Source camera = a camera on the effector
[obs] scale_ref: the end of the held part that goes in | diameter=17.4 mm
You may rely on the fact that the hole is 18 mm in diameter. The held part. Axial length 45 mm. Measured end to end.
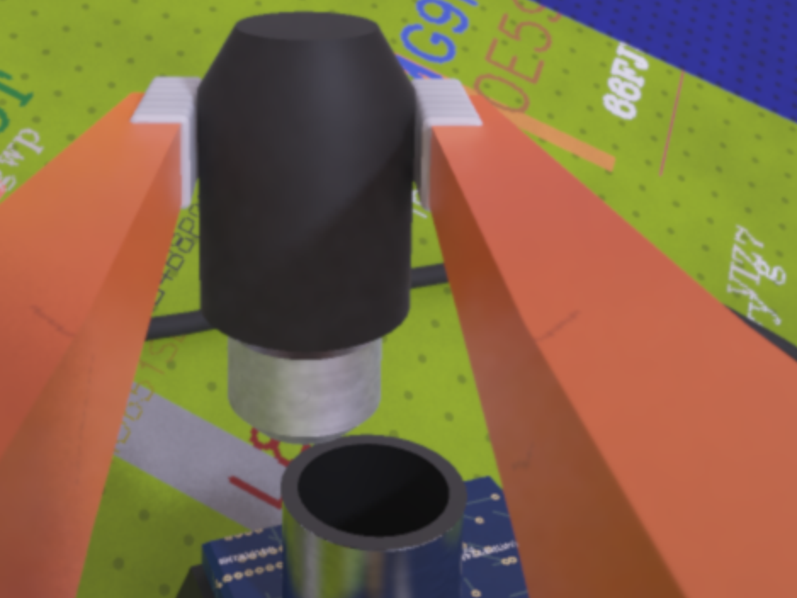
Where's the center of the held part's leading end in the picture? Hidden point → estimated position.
(303, 413)

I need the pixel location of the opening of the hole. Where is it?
(373, 487)

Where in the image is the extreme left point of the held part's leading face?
(251, 412)

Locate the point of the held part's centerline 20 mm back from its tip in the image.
(305, 249)

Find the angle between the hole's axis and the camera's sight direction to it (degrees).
56

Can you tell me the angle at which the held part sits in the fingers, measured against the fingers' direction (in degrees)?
90

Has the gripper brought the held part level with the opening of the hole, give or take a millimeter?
No

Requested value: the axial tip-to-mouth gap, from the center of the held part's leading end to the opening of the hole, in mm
10.9

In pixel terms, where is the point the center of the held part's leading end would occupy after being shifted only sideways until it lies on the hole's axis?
(374, 403)

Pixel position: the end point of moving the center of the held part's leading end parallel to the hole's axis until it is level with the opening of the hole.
(303, 499)

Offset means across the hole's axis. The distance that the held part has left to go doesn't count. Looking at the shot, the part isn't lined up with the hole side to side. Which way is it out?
Left

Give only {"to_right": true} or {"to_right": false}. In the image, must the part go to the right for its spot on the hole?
{"to_right": true}

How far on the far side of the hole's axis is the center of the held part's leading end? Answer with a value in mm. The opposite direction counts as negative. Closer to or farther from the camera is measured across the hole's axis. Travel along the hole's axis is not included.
-2.7

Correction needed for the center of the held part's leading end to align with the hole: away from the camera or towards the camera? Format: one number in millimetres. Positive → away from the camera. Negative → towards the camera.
+2.7
